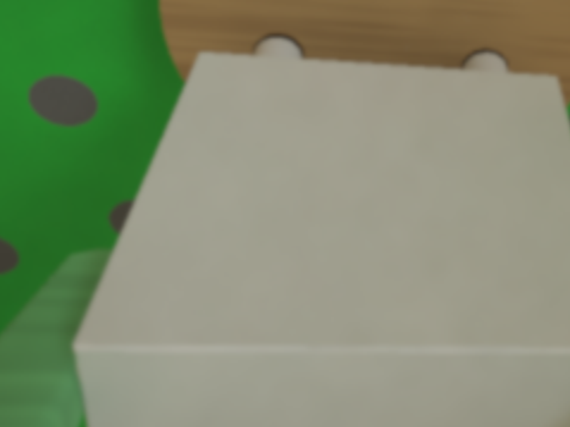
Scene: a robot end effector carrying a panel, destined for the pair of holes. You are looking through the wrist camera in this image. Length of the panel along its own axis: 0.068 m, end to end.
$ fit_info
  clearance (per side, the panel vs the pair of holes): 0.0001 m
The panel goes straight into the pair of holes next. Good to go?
Yes. It's lined up and straight, so guide it straight in.
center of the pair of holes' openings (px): [383, 61]
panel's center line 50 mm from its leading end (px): [370, 273]
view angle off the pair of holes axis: 36°
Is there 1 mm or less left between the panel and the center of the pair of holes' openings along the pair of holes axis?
yes
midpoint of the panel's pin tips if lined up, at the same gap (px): [383, 62]
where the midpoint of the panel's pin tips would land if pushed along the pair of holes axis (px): [383, 61]
